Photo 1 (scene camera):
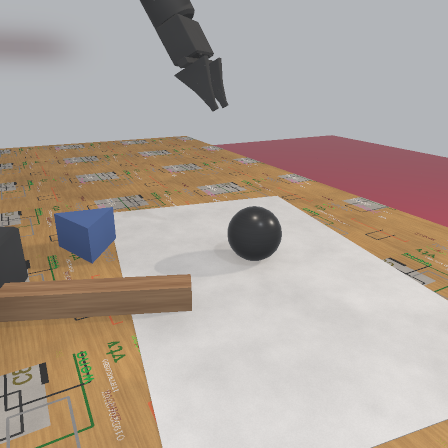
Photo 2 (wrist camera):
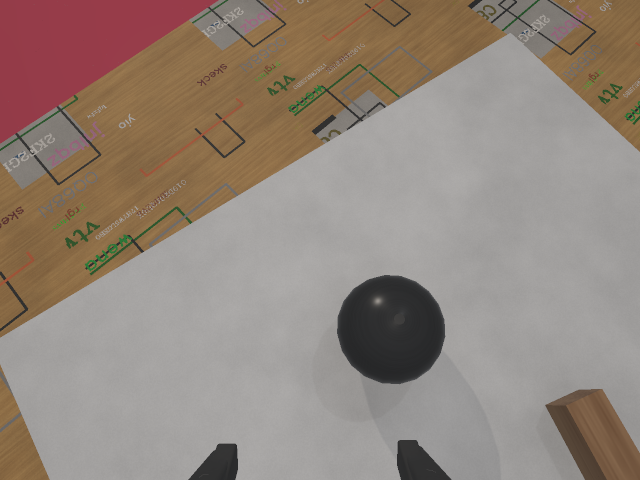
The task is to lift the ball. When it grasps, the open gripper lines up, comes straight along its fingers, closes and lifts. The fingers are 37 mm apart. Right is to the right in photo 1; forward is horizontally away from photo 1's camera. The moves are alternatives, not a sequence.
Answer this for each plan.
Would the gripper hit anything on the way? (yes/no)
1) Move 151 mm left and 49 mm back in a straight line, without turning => no
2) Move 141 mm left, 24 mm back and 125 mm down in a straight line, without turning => yes
